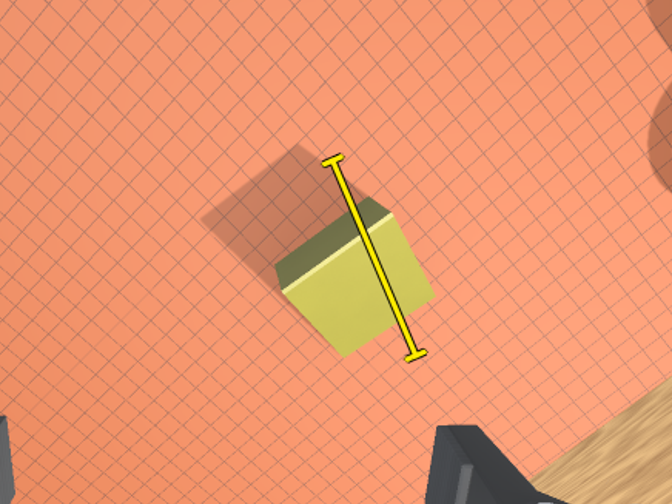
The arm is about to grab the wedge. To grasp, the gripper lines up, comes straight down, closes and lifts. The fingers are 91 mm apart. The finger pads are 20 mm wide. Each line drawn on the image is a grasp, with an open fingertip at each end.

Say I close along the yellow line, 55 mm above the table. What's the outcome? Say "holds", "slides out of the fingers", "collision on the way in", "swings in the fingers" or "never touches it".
never touches it
